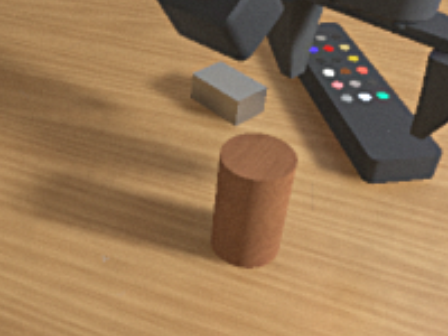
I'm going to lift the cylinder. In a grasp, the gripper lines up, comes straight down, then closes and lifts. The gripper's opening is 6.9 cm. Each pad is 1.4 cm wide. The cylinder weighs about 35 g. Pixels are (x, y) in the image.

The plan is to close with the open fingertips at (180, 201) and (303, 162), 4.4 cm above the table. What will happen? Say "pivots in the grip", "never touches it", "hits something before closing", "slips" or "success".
success
